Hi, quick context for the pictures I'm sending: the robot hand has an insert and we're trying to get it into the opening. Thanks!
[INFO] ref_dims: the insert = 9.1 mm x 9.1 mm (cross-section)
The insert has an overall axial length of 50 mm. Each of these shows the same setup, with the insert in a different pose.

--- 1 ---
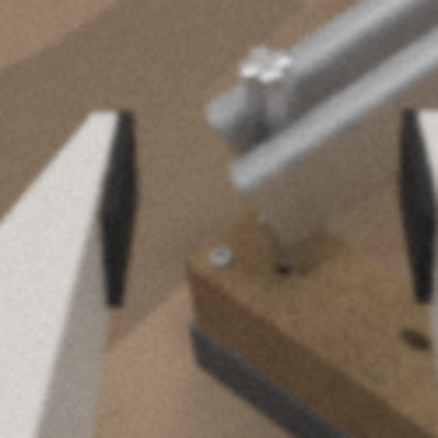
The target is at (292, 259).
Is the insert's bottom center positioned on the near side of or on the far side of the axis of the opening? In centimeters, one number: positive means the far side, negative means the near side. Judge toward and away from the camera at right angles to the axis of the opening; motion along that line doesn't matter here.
-0.12
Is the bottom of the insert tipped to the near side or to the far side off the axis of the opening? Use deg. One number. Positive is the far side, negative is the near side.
-1.9
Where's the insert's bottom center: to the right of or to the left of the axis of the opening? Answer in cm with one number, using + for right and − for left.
+0.05
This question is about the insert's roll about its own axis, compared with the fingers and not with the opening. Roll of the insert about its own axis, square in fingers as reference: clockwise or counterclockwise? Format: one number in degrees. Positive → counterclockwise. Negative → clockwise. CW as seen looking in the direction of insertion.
0.0
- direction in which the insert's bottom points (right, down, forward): [0.11, 0.74, 0.66]

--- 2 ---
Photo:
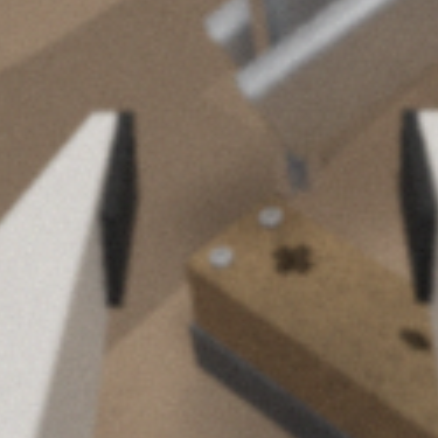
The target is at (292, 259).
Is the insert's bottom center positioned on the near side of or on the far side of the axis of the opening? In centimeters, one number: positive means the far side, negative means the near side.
+0.30
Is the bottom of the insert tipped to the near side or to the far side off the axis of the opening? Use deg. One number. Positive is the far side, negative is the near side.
-4.6
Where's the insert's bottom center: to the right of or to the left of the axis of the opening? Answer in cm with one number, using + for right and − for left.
+0.31
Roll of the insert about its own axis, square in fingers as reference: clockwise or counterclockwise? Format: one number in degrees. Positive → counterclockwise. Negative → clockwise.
+30.9
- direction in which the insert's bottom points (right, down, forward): [0.12, 0.77, 0.62]

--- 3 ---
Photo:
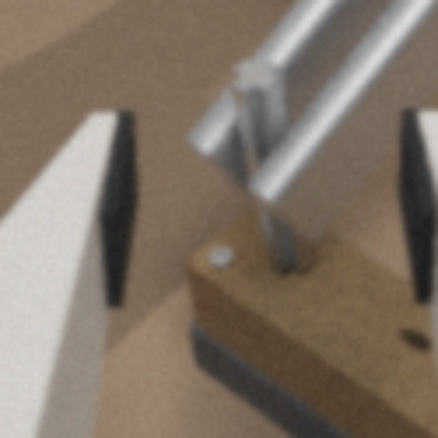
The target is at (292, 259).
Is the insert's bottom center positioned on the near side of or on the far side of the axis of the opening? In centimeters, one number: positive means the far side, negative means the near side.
+0.01
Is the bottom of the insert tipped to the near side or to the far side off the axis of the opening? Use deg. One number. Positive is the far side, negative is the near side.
+1.7
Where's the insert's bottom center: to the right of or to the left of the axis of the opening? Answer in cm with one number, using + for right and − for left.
0.00
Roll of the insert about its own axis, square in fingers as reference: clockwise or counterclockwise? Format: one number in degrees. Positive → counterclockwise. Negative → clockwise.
0.0
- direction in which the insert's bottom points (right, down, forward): [0.13, 0.70, 0.70]

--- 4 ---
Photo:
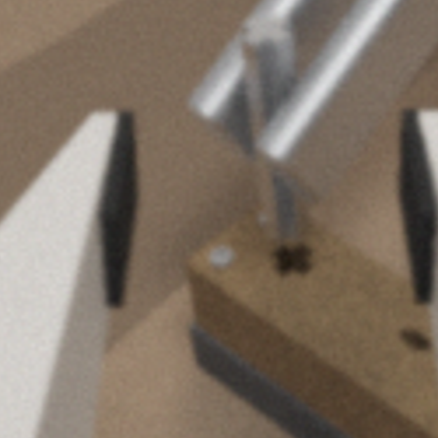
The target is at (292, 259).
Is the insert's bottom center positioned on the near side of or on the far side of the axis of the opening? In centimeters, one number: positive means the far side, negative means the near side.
0.00
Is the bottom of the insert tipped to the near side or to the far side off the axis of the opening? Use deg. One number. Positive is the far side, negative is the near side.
0.0
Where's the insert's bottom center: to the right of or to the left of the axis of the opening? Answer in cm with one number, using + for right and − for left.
0.00
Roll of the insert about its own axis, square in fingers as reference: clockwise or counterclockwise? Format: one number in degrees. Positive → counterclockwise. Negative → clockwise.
0.0
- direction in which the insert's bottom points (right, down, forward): [0.08, 0.72, 0.68]

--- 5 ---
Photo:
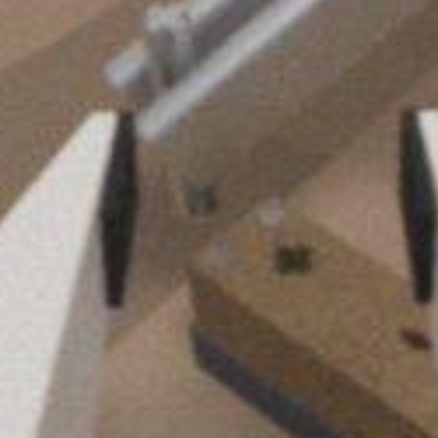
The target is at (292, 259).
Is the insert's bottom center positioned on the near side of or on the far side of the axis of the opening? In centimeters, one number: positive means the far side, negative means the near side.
+1.98
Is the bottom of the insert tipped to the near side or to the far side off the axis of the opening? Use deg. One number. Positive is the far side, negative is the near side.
0.0
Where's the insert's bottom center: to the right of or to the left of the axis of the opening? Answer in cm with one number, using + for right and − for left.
-1.78
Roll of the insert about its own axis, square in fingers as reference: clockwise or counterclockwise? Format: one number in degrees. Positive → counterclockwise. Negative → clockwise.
+21.9
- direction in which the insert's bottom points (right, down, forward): [0.08, 0.72, 0.68]

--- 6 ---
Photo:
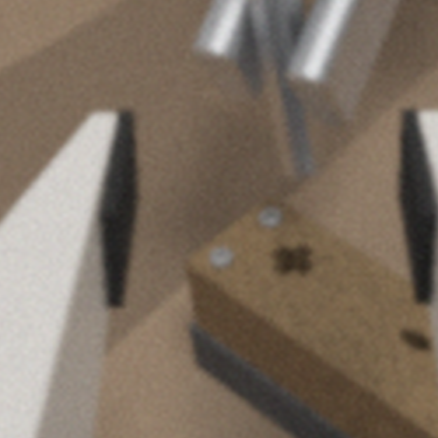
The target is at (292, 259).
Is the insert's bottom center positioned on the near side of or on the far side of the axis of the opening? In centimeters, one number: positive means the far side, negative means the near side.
+0.56
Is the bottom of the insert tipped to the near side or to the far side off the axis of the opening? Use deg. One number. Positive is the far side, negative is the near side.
-1.7
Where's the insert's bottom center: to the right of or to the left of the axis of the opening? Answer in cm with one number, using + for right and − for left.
+0.47
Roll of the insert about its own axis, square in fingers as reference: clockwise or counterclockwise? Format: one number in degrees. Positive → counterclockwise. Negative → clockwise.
-16.4
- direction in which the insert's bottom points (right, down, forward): [0.14, 0.74, 0.66]

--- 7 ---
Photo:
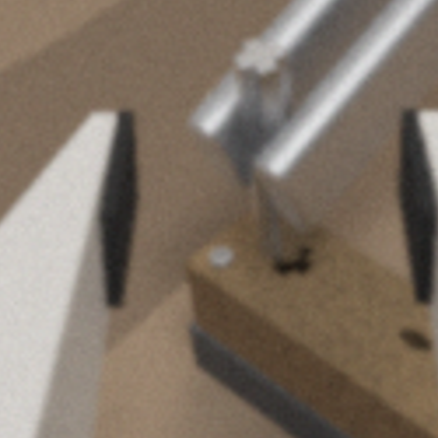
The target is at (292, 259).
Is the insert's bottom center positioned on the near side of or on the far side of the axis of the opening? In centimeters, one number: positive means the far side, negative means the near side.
+0.10
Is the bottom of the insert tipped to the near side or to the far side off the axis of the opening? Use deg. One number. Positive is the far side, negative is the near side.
0.0
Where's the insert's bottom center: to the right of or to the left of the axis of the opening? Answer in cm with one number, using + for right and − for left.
-0.16
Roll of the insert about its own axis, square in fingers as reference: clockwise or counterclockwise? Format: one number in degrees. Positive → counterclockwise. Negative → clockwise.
-24.9
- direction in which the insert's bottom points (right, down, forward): [0.08, 0.72, 0.68]

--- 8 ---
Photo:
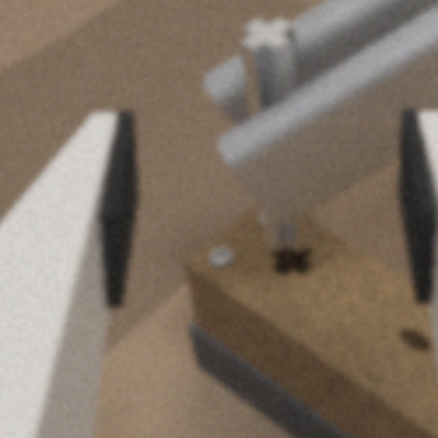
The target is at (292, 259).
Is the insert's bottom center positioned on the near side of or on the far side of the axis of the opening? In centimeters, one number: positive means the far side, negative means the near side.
-0.48
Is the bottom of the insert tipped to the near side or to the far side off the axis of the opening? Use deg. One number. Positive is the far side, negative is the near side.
0.0
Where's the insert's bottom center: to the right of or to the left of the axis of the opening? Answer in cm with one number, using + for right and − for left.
+0.01
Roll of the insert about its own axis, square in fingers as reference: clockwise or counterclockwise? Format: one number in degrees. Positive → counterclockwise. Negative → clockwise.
+29.7
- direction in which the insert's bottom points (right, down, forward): [0.08, 0.72, 0.68]
